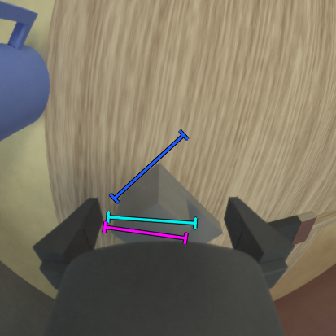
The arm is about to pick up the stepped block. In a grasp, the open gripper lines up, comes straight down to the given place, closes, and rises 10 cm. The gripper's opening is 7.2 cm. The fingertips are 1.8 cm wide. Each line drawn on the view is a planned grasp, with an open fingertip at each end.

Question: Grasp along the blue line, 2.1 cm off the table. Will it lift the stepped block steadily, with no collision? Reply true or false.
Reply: false
